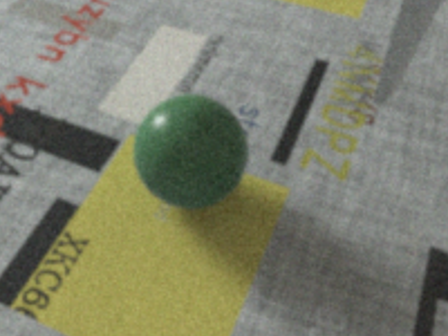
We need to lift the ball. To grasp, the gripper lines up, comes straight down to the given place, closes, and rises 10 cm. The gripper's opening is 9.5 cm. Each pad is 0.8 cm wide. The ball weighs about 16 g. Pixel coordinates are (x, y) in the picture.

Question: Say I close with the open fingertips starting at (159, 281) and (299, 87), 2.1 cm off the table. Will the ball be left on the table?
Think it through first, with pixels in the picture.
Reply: Way in: clear.
The fingers overlap it by 0.9 cm from their tips.
They meet a corner or a slope.
That's too steep for friction to hold.
Answer: Yes.
